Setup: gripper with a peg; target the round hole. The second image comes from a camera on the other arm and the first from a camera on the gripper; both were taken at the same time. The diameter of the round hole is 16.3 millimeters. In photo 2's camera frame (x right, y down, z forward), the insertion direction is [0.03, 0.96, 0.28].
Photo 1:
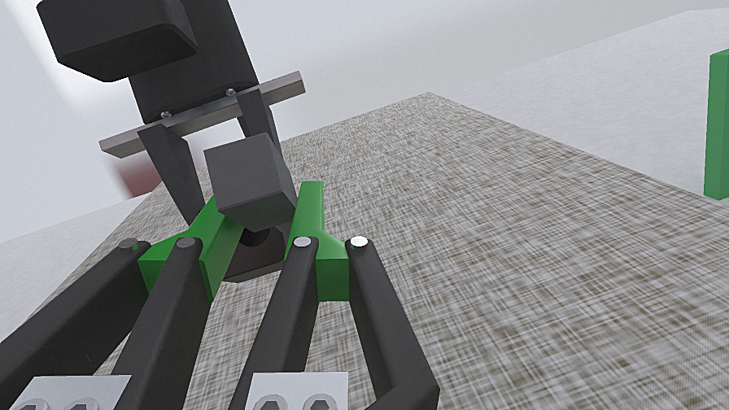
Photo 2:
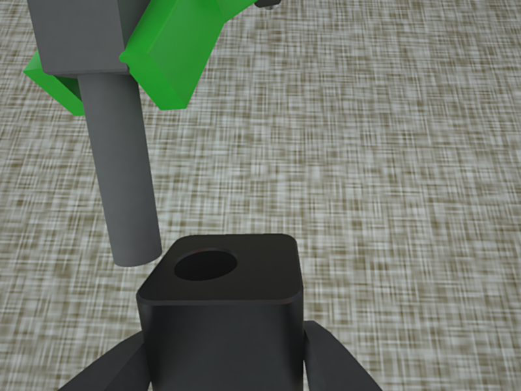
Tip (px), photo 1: (294,224)
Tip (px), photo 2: (138,255)
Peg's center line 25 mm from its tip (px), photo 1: (284,213)
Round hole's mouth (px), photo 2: (205,262)
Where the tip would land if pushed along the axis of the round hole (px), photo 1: (294,224)
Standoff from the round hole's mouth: 0.1 mm
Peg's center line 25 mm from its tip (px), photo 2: (123,166)
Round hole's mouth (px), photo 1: (251,228)
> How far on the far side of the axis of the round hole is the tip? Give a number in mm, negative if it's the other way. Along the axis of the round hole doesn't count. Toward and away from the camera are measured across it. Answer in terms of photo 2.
11.2
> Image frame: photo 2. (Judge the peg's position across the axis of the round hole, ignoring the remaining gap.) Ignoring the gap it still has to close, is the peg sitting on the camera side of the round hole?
No
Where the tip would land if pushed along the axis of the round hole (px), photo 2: (138,256)
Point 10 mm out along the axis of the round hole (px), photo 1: (245,225)
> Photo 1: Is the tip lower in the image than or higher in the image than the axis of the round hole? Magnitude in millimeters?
2.0 mm higher
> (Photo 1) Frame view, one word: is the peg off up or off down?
up
